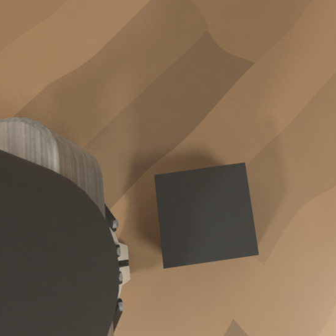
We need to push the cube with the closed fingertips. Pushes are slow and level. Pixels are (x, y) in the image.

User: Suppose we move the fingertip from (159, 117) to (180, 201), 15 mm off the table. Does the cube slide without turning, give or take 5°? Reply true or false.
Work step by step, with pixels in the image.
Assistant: In the image, it goes mostly down.
The center of mass is at (209, 217).
The push's line passes left of the center of mass.
Pushing down, left of the center of mass, turns it counterclockwise.
Answer: false
